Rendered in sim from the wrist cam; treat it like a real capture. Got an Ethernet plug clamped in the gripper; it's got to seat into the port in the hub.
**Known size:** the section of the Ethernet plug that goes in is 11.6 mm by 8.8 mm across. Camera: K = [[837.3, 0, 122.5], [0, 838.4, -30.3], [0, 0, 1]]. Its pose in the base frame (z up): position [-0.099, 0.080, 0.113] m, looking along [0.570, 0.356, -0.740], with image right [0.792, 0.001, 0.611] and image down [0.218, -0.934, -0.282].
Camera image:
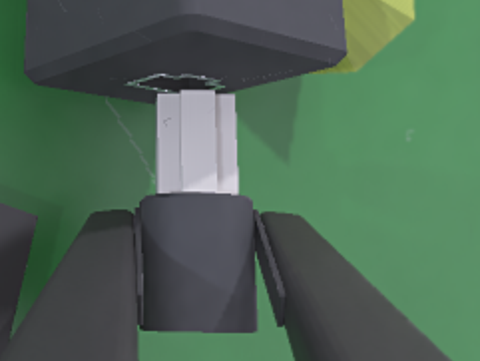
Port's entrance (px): [175, 85]
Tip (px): [194, 97]
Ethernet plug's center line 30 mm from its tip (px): [198, 307]
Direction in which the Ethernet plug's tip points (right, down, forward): [0.01, -0.93, 0.36]
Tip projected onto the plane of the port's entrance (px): [193, 83]
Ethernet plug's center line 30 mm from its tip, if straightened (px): [200, 307]
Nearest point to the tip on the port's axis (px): [176, 98]

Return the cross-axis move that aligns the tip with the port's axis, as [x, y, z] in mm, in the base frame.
[-1.6, 0.0, -2.4]

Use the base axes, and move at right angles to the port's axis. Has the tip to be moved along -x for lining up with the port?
Yes

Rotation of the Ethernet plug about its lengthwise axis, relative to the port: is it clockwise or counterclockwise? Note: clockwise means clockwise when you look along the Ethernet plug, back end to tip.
Counterclockwise

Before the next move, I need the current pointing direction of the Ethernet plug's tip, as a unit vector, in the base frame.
[0.01, 1.00, 0.00]
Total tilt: 1 degree
